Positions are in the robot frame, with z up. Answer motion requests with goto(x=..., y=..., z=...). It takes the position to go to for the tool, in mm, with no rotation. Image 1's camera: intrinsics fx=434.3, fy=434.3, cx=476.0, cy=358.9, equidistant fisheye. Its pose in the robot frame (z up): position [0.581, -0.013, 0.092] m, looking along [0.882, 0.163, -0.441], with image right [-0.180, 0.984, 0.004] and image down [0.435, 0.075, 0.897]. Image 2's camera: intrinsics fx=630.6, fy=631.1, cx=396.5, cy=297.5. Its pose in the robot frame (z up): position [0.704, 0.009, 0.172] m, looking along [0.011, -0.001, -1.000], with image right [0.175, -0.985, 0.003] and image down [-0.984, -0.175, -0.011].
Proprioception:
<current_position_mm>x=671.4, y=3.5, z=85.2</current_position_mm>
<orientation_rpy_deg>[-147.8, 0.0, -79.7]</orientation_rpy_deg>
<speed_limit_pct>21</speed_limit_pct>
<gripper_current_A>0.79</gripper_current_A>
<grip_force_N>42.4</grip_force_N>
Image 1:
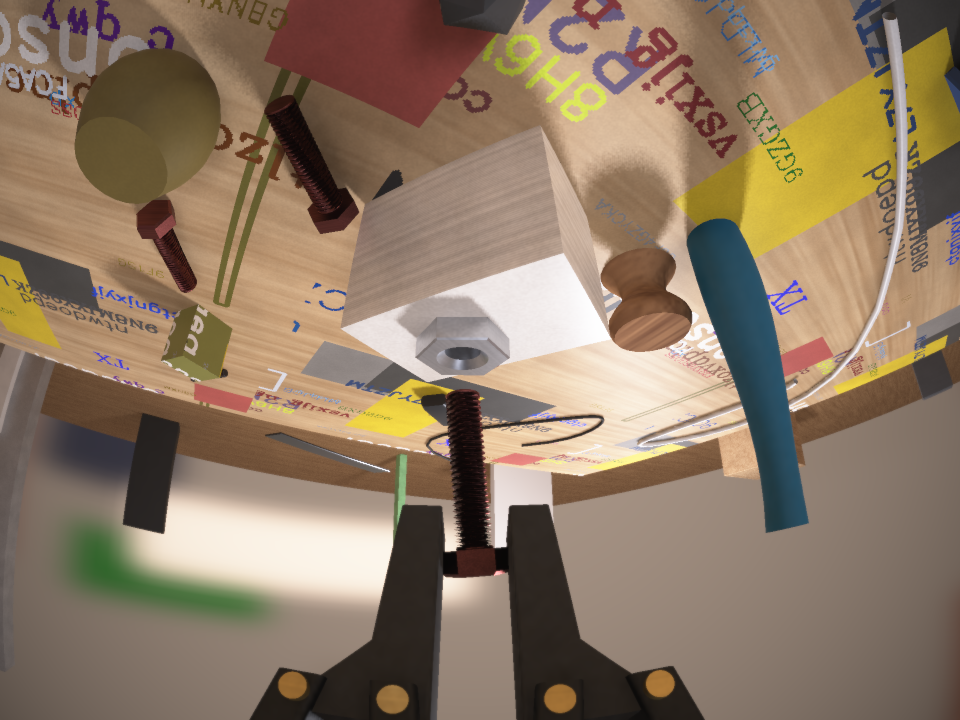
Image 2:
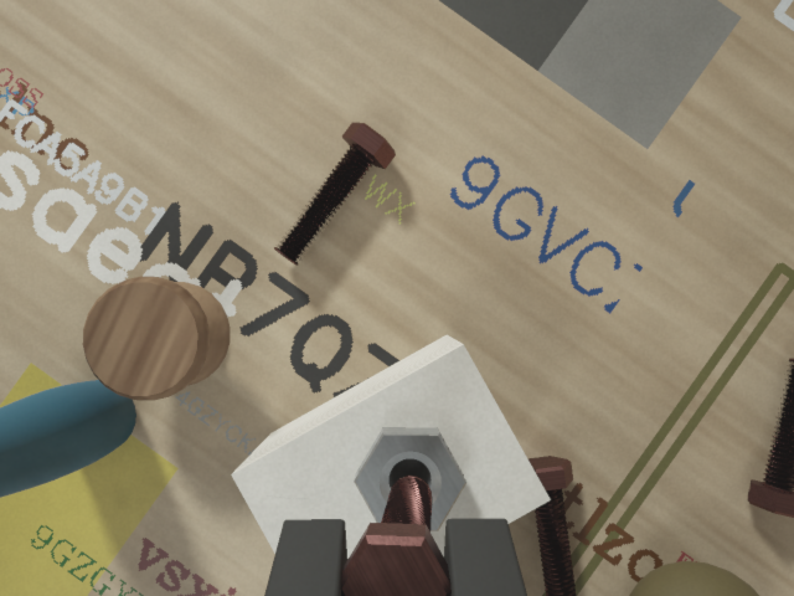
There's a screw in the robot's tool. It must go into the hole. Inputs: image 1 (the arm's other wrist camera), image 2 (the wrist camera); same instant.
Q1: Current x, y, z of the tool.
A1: x=671.4, y=3.5, z=85.2

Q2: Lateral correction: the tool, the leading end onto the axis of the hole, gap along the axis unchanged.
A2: goto(x=671.5, y=3.4, z=85.2)
